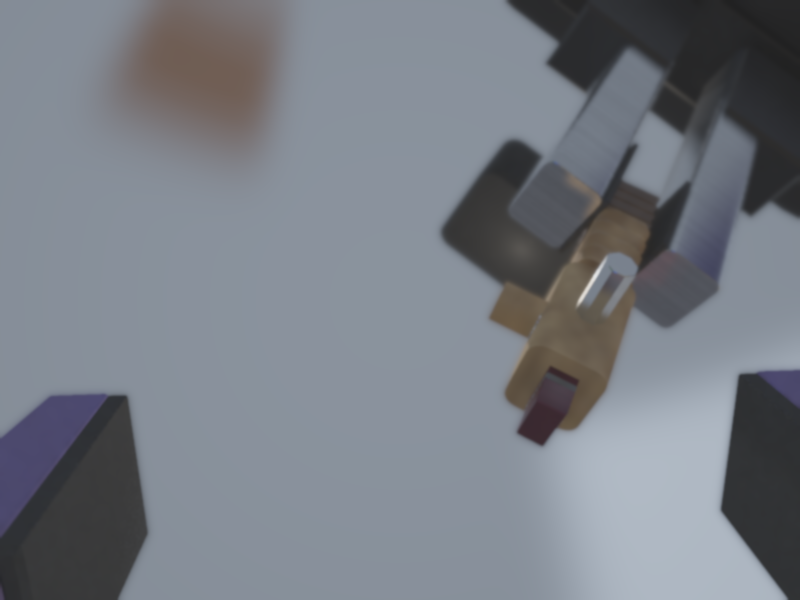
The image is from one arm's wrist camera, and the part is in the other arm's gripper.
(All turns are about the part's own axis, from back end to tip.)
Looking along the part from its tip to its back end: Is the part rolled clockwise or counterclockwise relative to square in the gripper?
Counterclockwise
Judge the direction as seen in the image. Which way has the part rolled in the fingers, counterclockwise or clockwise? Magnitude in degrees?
12.2° counterclockwise
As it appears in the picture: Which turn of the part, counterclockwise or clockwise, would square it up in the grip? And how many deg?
12.2° clockwise
